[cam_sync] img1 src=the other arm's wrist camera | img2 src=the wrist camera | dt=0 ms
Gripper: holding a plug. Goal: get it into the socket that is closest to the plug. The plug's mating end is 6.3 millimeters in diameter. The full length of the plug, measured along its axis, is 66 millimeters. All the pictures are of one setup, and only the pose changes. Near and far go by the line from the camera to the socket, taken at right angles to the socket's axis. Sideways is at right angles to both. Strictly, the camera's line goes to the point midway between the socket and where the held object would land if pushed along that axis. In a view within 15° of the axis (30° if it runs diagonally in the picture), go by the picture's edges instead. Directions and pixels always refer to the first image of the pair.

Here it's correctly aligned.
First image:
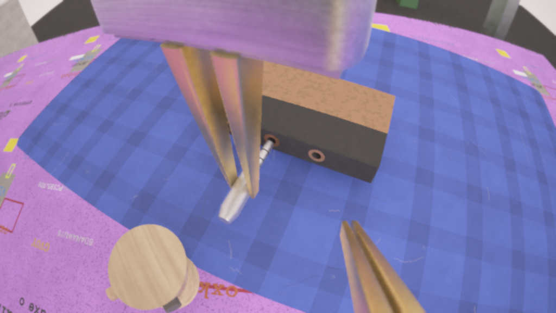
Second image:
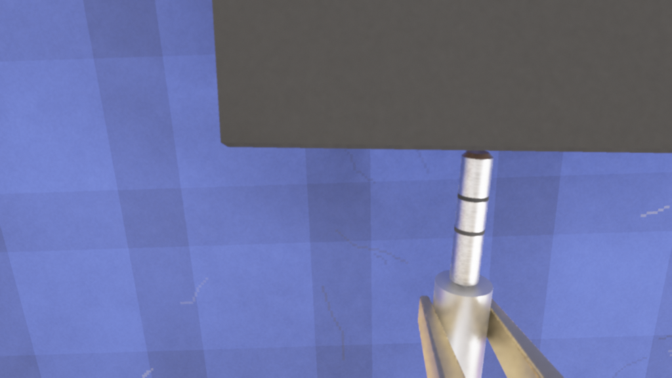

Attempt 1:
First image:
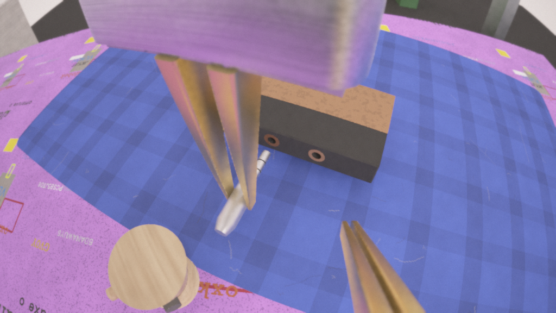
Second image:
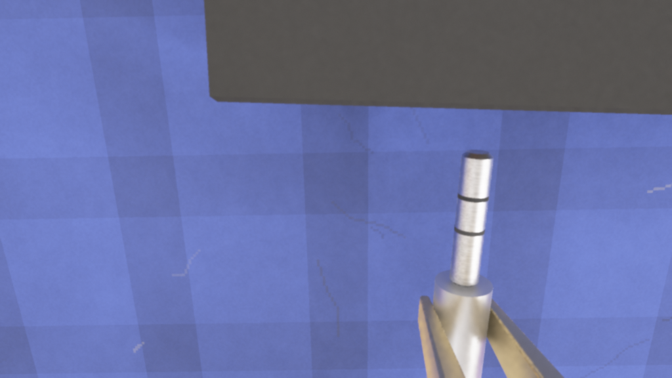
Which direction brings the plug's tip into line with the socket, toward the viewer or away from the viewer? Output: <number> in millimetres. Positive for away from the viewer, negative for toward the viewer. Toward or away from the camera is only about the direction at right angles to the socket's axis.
-1.1
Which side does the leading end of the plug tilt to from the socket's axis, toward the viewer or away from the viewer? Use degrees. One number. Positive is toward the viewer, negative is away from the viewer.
-1
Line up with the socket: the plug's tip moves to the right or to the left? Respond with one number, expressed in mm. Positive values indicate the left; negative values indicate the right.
1.6
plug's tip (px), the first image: (267, 152)
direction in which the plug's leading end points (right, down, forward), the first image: [0.40, -0.73, 0.55]

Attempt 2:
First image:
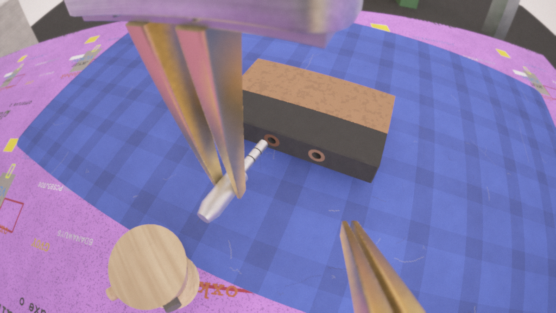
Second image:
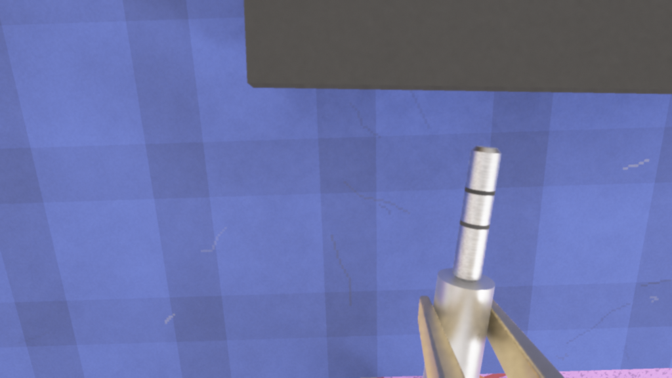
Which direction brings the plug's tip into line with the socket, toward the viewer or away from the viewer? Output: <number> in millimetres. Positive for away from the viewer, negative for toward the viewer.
10.2
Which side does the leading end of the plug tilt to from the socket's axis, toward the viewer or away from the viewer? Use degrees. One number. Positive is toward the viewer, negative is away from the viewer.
-3
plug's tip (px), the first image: (264, 142)
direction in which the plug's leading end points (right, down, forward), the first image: [0.48, -0.65, 0.59]

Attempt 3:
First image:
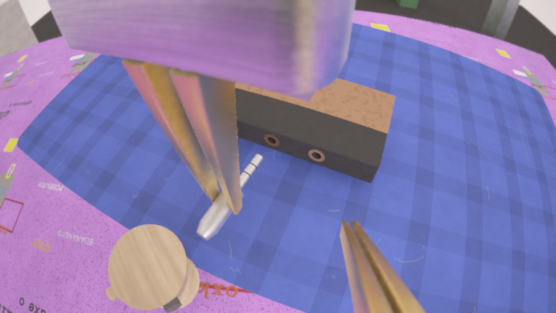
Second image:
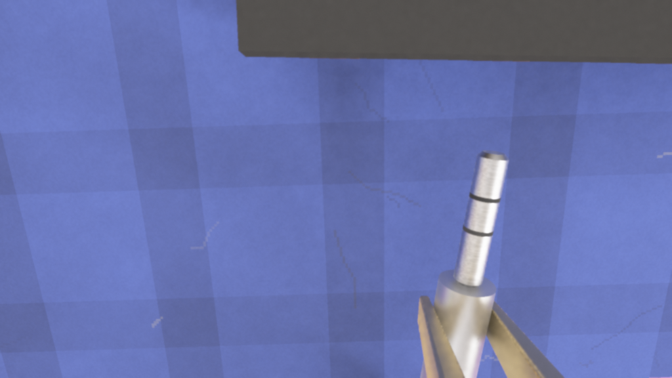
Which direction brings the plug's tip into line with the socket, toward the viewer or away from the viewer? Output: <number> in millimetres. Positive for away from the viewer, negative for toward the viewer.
2.9
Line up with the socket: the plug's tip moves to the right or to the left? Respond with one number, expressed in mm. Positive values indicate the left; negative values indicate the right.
-1.1
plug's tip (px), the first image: (260, 156)
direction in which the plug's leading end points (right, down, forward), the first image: [0.49, -0.70, 0.51]

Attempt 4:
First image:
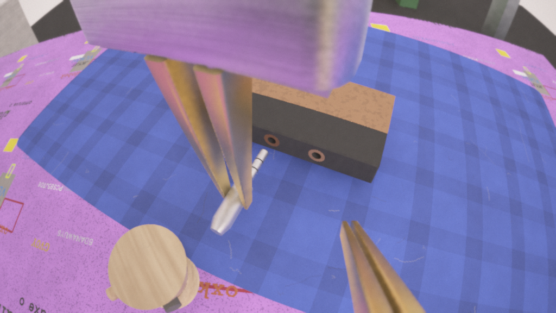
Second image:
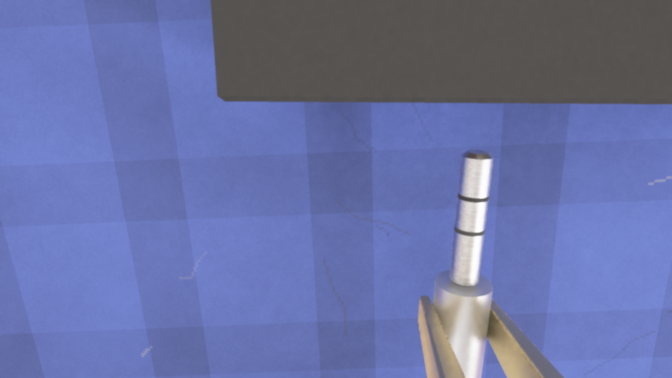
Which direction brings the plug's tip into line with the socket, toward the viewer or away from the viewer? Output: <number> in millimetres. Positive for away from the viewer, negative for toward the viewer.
0.0
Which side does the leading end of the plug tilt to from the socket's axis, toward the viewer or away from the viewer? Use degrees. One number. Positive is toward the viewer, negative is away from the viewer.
0
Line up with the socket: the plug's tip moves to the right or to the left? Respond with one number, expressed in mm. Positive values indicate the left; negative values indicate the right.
0.0
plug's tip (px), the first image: (265, 151)
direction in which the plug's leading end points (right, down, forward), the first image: [0.42, -0.73, 0.53]
